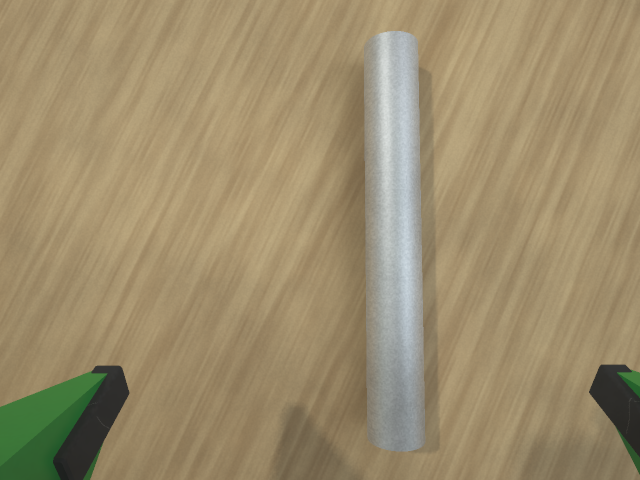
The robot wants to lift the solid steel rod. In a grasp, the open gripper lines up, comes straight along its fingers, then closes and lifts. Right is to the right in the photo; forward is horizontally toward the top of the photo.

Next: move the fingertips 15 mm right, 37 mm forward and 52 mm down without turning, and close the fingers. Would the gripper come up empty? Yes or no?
No

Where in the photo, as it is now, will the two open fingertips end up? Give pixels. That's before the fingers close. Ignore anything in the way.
(240, 235) and (531, 235)

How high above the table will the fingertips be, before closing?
8 mm

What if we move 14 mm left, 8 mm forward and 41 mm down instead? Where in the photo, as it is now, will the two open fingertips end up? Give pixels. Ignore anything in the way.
(143, 319) and (463, 319)
